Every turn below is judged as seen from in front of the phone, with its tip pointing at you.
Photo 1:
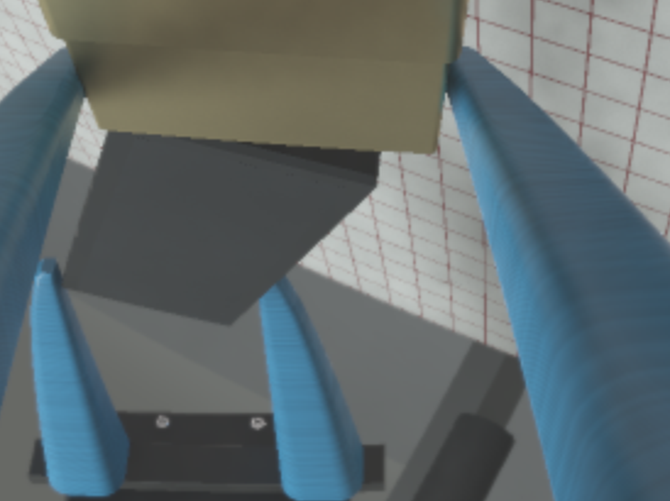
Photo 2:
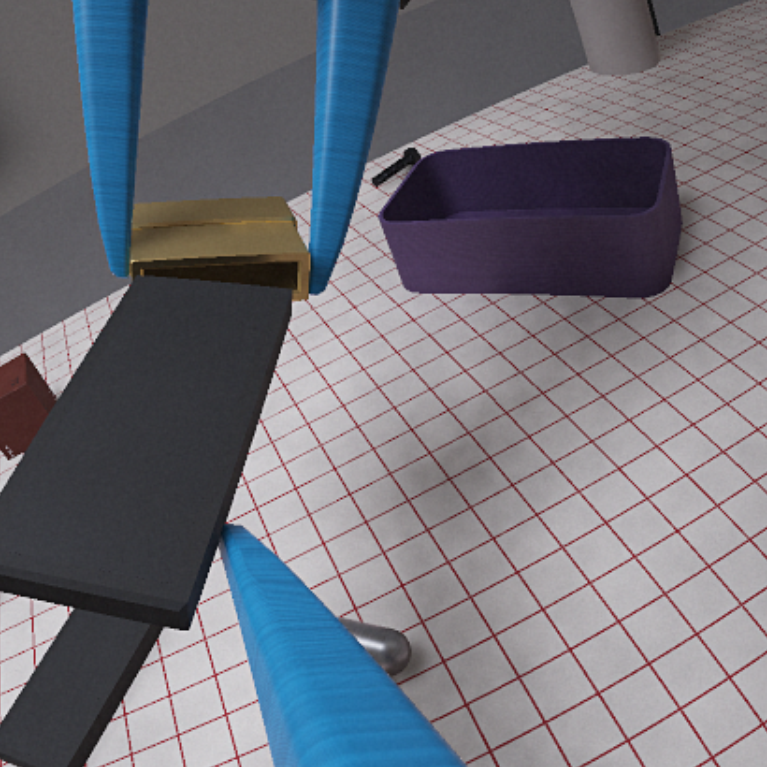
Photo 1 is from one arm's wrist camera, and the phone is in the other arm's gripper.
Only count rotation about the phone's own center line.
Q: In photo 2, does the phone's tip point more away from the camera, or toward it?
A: Away

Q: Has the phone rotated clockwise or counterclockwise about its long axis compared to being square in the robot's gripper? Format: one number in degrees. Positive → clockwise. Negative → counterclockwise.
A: 8
